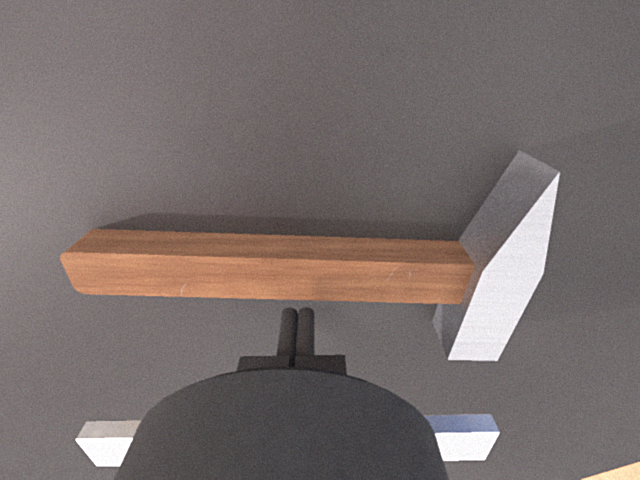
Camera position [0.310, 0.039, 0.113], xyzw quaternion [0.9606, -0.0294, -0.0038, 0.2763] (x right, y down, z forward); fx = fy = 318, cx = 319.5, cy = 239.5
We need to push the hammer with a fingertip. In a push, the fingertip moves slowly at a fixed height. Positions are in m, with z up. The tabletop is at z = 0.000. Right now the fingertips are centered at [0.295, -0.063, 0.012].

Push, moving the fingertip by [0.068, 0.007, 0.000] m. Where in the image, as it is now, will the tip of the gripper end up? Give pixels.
[455, 298]

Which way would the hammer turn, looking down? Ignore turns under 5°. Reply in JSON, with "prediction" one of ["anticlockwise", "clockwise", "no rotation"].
{"prediction": "no rotation"}
